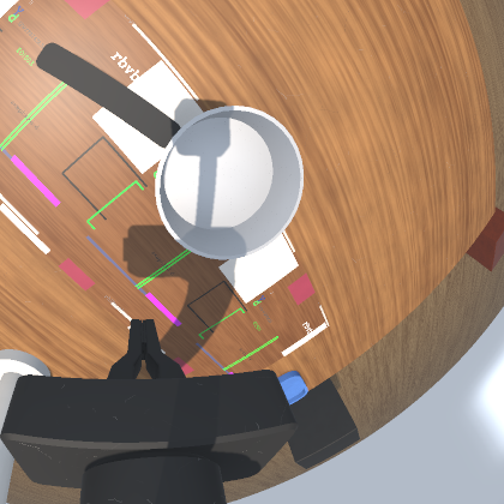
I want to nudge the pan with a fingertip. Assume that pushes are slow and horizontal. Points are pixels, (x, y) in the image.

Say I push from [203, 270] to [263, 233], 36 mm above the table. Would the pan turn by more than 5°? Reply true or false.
true
